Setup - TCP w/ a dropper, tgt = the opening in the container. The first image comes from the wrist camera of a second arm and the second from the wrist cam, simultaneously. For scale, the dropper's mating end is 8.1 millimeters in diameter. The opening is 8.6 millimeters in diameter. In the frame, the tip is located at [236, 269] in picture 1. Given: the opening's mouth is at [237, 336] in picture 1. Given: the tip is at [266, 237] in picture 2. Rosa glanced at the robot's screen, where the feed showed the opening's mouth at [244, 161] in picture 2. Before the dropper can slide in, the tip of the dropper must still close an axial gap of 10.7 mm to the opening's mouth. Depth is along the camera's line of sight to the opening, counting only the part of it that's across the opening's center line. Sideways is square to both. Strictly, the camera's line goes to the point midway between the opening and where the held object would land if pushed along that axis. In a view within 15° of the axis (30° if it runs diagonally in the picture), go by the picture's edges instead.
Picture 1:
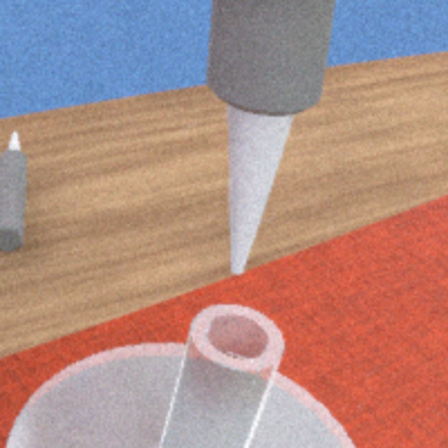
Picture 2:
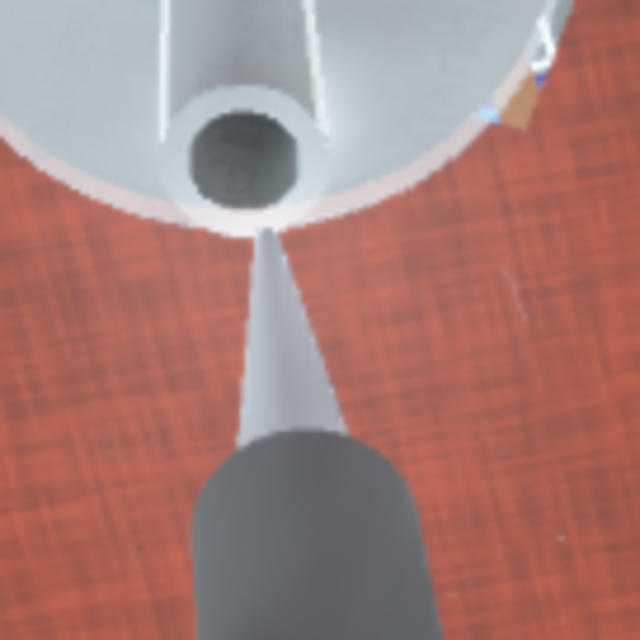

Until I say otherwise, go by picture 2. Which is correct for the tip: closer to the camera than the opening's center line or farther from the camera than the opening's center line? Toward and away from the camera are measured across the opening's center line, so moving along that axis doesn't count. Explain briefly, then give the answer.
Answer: Picture 2: tip at [266, 237], opening at [244, 161]
Picture 1: tip at [236, 269], opening at [237, 336]
Let g be the gap along the axis, d the offset away from picture 2's camera, and s the offset to the right in picture 2
s ≈ 1.3 mm
In picture 2 it looks 4.8 mm out along the axis: 0.61 g + 0.8 d - 0.01 s = 4.8
In picture 1 it looks -2.5 mm across the axis (right is positive): 0.76 d - 0.65 s = -2.5
Solving: g = 10.7 mm, d = -2.2 mm
So: Closer
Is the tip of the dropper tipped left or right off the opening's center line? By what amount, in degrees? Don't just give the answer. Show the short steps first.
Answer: Tip at [266, 237]
30 mm back along its center line: [314, 602]
If it were straight, that would be at [290, 630]
The difference has a component of 24.8 px right
At about 18.54 px/mm, that's 24.8 / 18.54 = 1.3 mm
Its rear end leans asin(1.3 / 30) = 2° that way, so its tip points left
So: Left, 2°
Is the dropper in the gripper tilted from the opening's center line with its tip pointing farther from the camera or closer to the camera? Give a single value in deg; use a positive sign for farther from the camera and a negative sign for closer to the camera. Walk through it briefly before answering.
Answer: Tip at [266, 237]
30 mm back along its center line: [314, 602]
If it were straight, that would be at [290, 630]
The difference has a component of 26.6 px closer to the camera
At about 15.38 px/mm, that's 26.6 / 15.38 = 1.7 mm
Its rear end leans asin(1.7 / 30) = 3° that way, so its tip points farther from the camera
So: 3
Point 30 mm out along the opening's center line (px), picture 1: [291, 139]
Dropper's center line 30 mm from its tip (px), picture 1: [268, 45]
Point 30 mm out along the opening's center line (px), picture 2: [260, 498]
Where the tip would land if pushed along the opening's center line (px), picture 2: [260, 136]
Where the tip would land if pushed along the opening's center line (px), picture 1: [219, 333]
